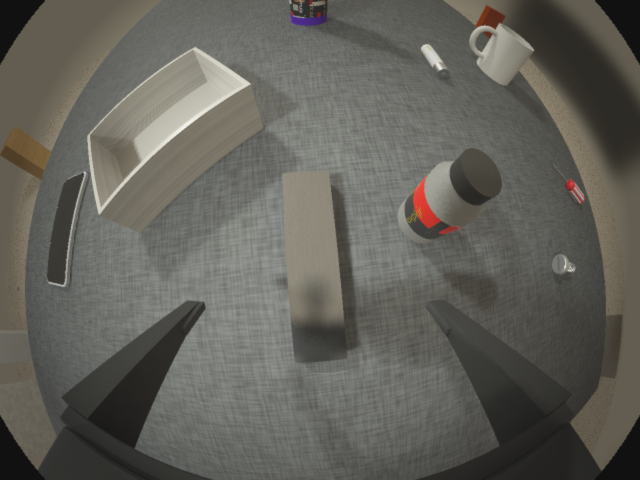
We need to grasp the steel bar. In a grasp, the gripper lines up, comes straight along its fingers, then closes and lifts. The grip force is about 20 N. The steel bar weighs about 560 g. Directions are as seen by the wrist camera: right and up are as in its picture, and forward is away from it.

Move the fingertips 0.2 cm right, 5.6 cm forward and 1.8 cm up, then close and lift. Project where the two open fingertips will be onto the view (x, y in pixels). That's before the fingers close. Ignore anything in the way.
(244, 258) and (394, 258)

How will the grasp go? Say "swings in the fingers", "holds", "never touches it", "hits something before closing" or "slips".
holds

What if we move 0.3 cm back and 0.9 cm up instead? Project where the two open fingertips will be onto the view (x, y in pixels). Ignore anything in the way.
(200, 288) and (430, 288)

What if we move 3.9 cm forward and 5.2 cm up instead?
(233, 206) and (400, 206)
